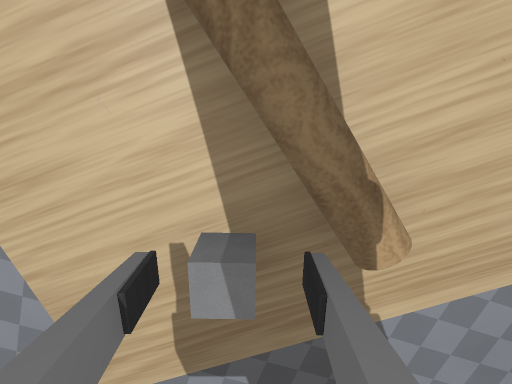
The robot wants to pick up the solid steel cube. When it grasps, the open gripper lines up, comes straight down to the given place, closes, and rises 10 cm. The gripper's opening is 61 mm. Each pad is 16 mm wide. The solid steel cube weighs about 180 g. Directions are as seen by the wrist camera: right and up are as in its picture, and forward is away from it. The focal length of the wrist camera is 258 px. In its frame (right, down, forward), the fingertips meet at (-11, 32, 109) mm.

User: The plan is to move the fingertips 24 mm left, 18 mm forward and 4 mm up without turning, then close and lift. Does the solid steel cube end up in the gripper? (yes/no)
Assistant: no
